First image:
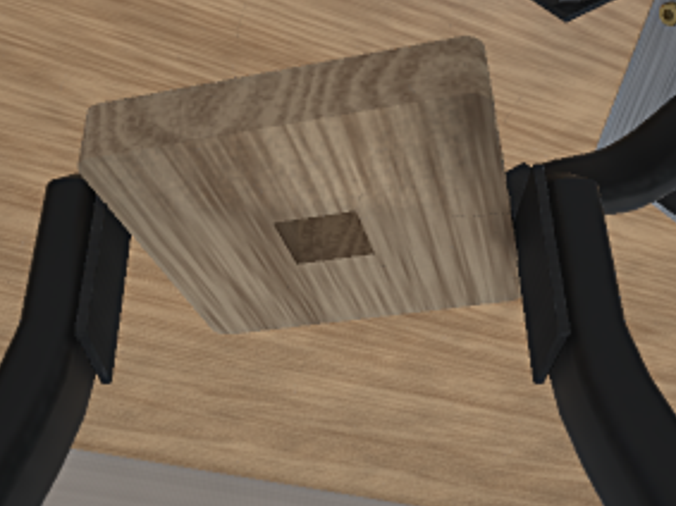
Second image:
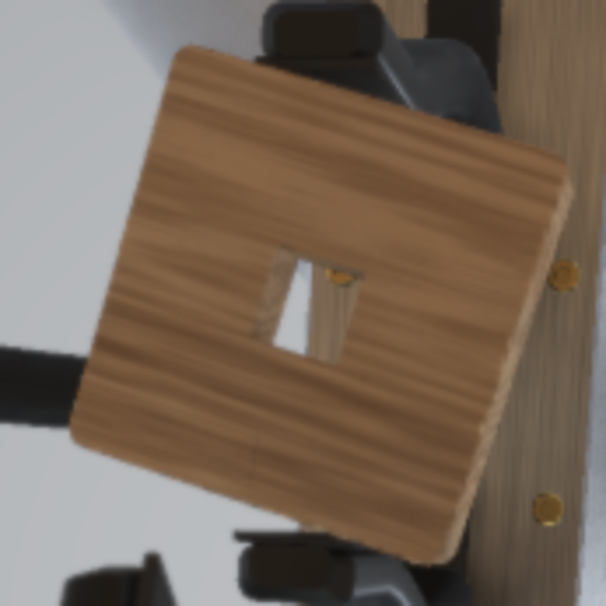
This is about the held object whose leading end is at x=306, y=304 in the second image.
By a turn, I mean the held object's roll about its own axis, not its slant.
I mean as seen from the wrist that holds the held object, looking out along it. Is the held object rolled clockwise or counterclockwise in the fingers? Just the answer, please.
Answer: Counterclockwise
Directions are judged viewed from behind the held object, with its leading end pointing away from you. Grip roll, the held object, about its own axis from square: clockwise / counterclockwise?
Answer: Counterclockwise
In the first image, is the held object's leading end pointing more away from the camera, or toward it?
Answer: Away
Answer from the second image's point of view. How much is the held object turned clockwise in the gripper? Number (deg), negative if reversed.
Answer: +15.0
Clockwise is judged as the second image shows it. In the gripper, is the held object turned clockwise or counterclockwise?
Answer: Clockwise
